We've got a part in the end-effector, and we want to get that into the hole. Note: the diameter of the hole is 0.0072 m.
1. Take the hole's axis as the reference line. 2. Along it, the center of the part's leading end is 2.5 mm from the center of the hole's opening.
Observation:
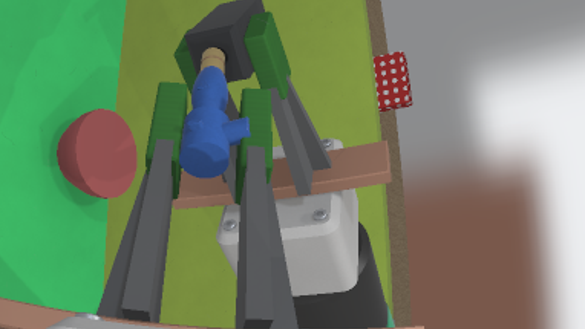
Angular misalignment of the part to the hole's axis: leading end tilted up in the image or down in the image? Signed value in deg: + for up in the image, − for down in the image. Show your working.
Leading end at (213, 56)
30 mm back along its center line: (207, 118)
If it were straight, that would be at (180, 95)
The difference has a component of 22.2 px down in the image
At about 3.59 px/mm, that's 22.2 / 3.59 = 6.2 mm
Its back end leans asin(6.2 / 30) = 12° that way, so its leading end points up in the image
=> +12
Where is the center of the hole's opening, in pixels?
(216, 58)
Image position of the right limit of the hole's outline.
(228, 59)
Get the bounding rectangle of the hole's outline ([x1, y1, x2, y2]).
[205, 46, 228, 69]
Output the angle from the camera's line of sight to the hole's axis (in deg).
25
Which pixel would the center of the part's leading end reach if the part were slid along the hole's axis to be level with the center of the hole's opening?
(215, 54)
